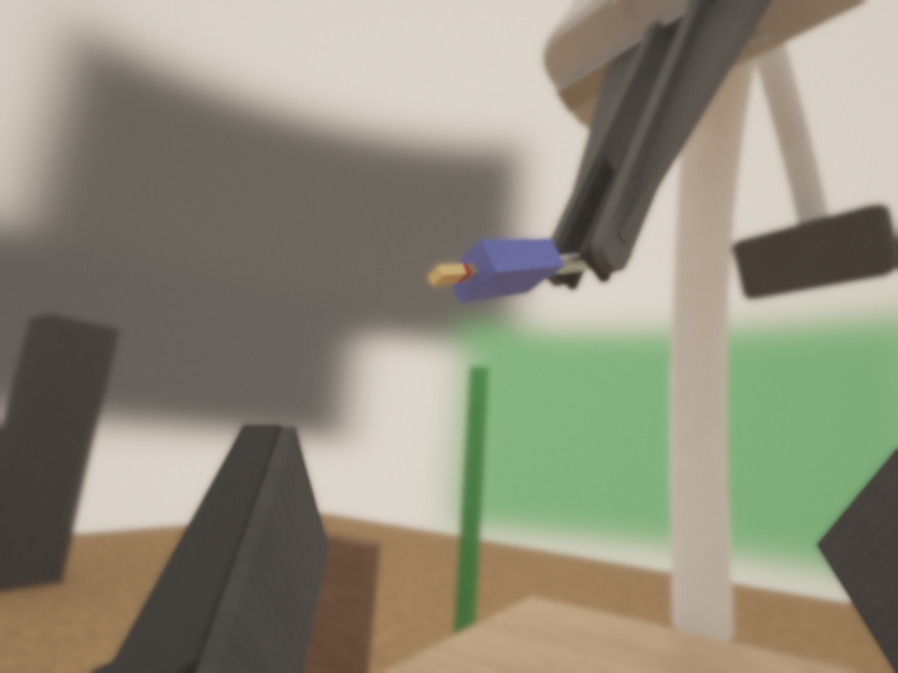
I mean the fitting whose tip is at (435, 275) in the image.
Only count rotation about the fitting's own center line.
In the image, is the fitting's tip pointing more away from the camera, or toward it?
toward
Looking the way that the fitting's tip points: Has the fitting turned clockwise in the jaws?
yes
